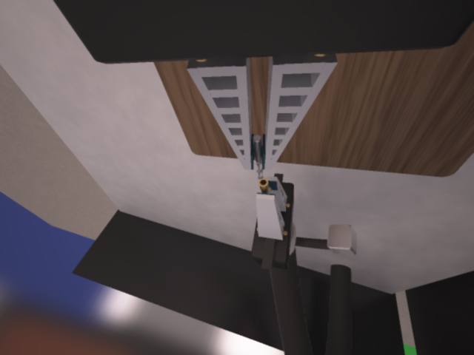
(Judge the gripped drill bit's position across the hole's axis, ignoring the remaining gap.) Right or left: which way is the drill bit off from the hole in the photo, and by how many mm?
Left, 1.6 mm

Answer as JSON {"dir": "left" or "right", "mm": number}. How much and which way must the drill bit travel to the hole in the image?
{"dir": "right", "mm": 1.6}

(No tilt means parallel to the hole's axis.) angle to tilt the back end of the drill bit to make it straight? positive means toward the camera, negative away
-7°

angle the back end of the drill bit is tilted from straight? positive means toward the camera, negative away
+7°

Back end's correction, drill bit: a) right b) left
b

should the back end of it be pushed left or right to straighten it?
left

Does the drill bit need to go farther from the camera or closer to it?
Farther from the camera, by 2.4 mm.

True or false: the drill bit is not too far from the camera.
True

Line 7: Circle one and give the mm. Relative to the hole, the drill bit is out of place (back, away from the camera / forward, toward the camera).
Forward, toward the camera, 2.4 mm
